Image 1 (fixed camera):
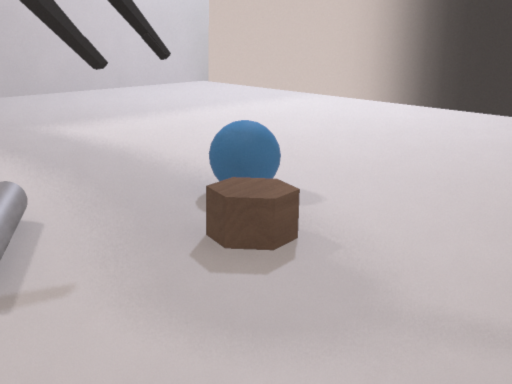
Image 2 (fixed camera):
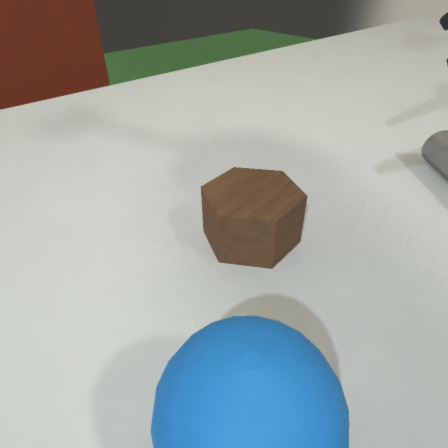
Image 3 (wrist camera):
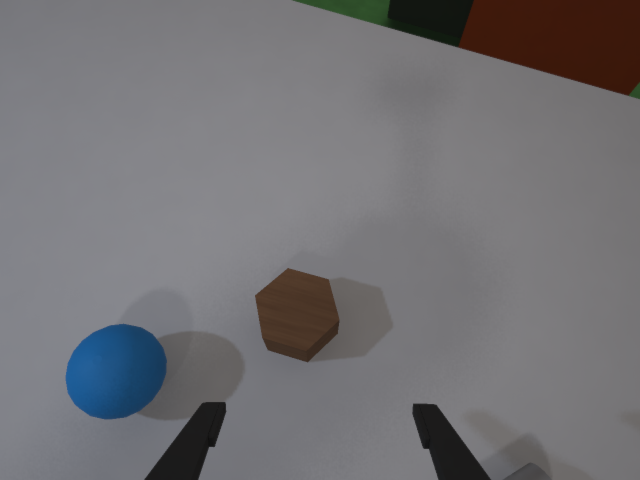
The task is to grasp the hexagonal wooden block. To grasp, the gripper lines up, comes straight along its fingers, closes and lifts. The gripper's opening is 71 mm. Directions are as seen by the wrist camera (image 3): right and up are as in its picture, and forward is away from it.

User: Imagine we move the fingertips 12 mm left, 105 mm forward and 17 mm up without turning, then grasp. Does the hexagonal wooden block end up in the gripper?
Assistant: Yes
